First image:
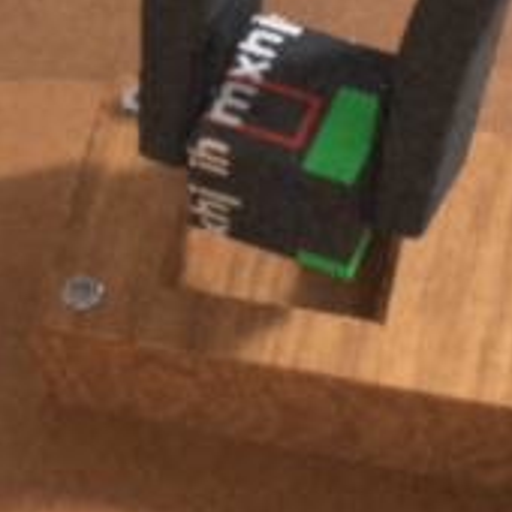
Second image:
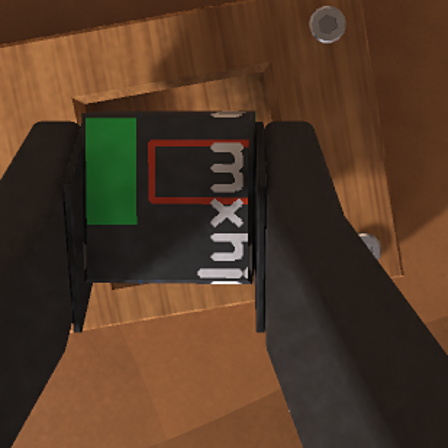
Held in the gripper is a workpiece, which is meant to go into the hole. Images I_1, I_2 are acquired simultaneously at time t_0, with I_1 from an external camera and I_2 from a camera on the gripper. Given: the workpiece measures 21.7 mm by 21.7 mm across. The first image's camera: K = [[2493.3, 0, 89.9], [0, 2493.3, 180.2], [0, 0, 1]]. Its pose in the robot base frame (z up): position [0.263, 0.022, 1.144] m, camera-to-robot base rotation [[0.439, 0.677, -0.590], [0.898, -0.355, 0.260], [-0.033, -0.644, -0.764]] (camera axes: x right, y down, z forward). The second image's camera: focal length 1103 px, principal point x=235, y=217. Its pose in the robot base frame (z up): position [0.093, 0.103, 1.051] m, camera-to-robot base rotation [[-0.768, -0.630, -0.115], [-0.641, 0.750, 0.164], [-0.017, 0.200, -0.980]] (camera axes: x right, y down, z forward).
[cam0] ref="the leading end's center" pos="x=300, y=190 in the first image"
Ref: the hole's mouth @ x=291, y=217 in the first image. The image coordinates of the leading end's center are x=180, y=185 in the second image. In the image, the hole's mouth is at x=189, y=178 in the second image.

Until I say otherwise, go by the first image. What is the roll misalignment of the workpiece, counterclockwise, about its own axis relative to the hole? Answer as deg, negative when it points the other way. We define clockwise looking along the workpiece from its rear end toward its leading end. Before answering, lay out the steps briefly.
Across its leading end, its midline runs from x=227, y=166 to x=374, y=214
Matched to the hole, that would run from x=223, y=177 to x=378, y=203
So it's rolled about 10° clockwise
=> -10
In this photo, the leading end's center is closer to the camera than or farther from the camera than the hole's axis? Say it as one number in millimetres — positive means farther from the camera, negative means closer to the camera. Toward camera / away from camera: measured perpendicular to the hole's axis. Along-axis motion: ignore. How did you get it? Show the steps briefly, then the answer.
Leading end at x=300, y=190, hole at x=291, y=217
Gap along the axis ≈ 5.9 mm
Pushed straight in, it lands at x=298, y=219
Its miss has a component of 1.1 px closer to the camera
Scale that way ≈ 5.85 px/mm
Offset = 1.1 / 5.85 = 0.2 mm
=> -0.2
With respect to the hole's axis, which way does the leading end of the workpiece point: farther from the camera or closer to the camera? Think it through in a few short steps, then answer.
Leading end at x=300, y=190
20 mm back along its center line: x=302, y=98
If it were straight, that would be at x=305, y=87
The difference has a component of 10.4 px closer to the camera
At about 5.97 px/mm, that's 10.4 / 5.97 = 1.7 mm
Its rear end leans asin(1.7 / 20) = 5° that way, so its leading end points farther from the camera
=> Farther
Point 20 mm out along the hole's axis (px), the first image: x=295, y=117
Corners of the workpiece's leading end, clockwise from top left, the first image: x=256, y=108, x=401, y=155, x=346, y=276, x=197, y=226
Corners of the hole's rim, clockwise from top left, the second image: x=83, y=105, x=263, y=72, x=294, y=249, x=119, y=279
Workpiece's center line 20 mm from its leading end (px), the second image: x=167, y=199
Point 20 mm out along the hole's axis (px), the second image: x=181, y=203
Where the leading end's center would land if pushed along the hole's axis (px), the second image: x=183, y=179
